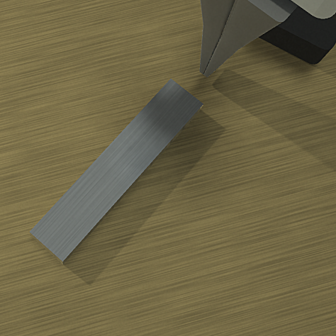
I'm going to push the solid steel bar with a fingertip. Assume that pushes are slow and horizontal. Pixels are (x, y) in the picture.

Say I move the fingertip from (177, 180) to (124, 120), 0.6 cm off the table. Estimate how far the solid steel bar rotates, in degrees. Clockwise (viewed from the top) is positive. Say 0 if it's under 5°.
-28
